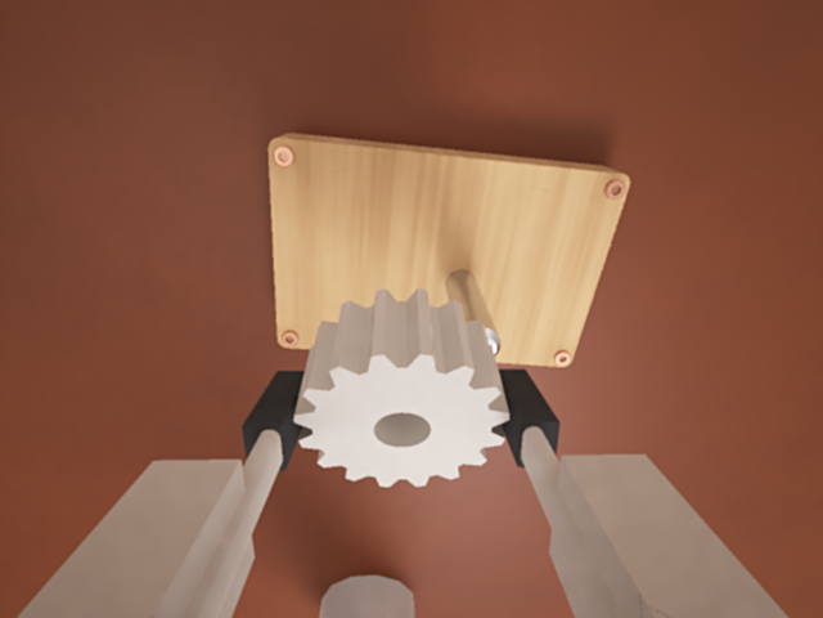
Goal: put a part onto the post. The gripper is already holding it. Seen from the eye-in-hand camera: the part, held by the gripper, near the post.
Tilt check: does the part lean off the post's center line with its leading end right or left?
Right
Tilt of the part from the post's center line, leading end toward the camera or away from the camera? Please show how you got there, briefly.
Leading end at (402, 361)
20 mm back along its center line: (402, 420)
If it were straight, that would be at (402, 409)
The difference has a component of 11.9 px away from the camera
At about 3.26 px/mm, that's 11.9 / 3.26 = 3.7 mm
Its back end leans asin(3.7 / 20) = 11° that way, so its leading end points toward the camera
Answer: Toward
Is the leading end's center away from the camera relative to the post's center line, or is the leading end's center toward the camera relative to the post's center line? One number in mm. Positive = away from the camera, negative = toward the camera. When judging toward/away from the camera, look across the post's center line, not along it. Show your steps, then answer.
Leading end at (402, 361), post at (481, 349)
Gap along the axis ≈ 5.7 mm
Pushed straight on, it lands at (401, 350)
Its miss has a component of 11.5 px toward the camera
Scale that way ≈ 2.89 px/mm
Offset = 11.5 / 2.89 = 4.0 mm
Answer: -4.0
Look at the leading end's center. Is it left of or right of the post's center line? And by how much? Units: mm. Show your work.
Leading end at (402, 361), post at (481, 349)
Gap along the axis ≈ 5.7 mm
Pushed straight on, it lands at (401, 350)
Its miss has a component of 78.6 px left
Scale that way ≈ 3.44 px/mm
Offset = 78.6 / 3.44 = 22.8 mm
Answer: Left, 22.8 mm
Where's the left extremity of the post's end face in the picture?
(466, 351)
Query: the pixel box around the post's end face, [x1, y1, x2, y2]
[466, 336, 496, 361]
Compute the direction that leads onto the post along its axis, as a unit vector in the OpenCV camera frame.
[-0.03, -0.46, 0.89]
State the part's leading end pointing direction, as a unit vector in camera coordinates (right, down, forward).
[-0.02, -0.62, 0.79]
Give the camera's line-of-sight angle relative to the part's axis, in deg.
45°
